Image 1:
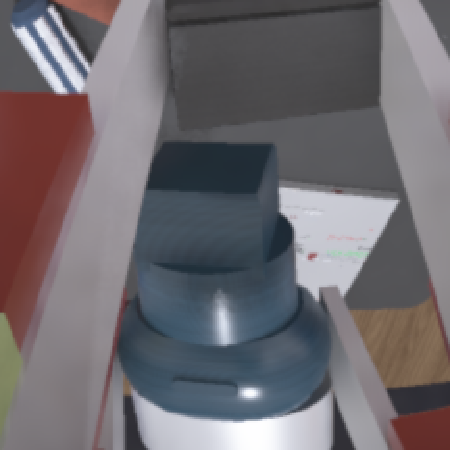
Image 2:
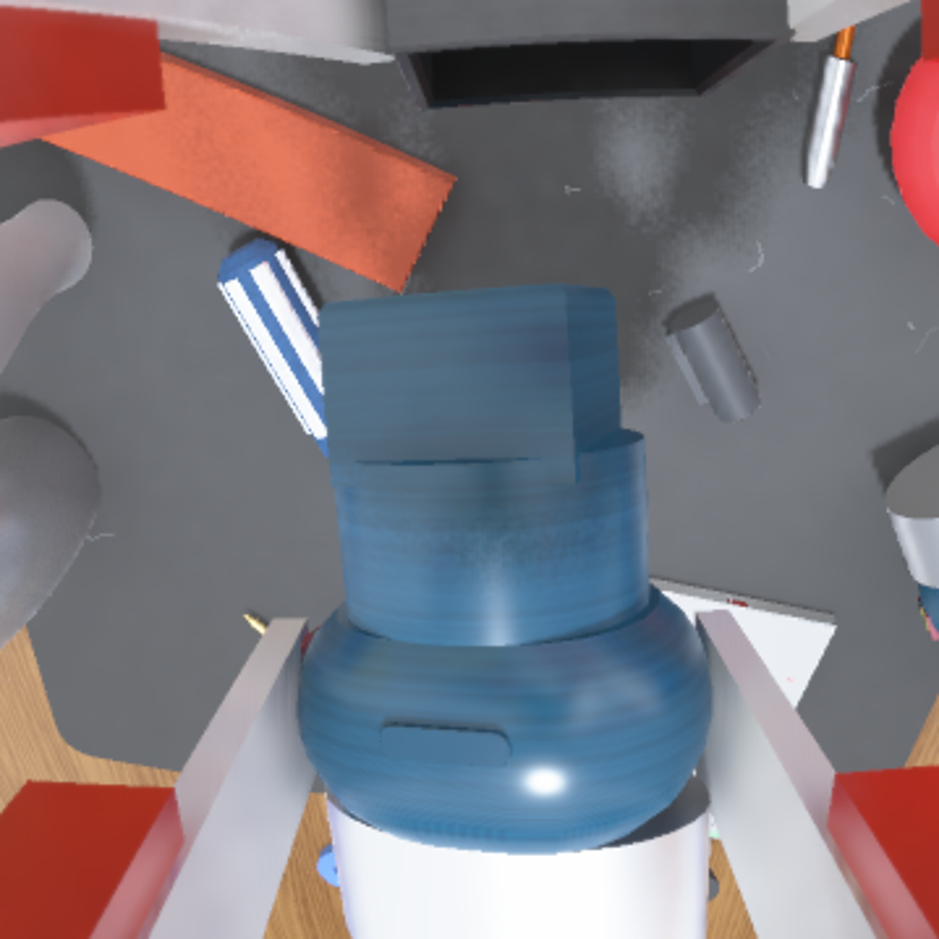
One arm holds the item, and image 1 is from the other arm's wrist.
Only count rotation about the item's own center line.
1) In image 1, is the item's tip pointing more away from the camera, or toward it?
toward
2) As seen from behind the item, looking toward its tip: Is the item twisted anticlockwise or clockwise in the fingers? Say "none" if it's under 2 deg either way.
anticlockwise
